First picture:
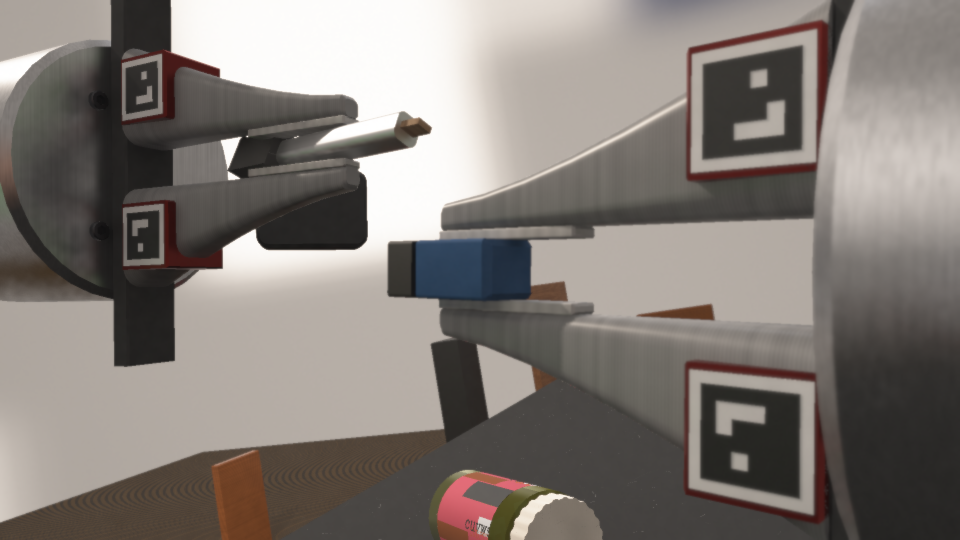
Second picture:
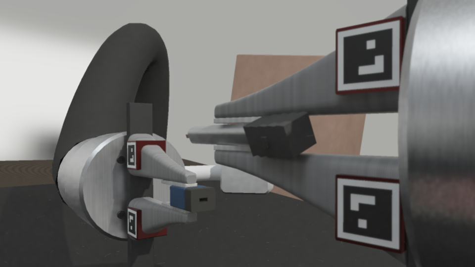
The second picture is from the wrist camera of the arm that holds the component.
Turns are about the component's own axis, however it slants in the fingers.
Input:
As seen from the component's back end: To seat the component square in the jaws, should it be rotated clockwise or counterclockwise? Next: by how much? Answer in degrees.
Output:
Clockwise, 23 degrees
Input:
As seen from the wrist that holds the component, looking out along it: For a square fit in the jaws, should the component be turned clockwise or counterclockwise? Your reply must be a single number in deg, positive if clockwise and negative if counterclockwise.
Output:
+23
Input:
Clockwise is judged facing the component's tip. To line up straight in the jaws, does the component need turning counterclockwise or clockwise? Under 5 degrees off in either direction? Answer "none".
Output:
Counterclockwise
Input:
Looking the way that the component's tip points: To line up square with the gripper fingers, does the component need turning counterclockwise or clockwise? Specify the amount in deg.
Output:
Clockwise, 23 degrees
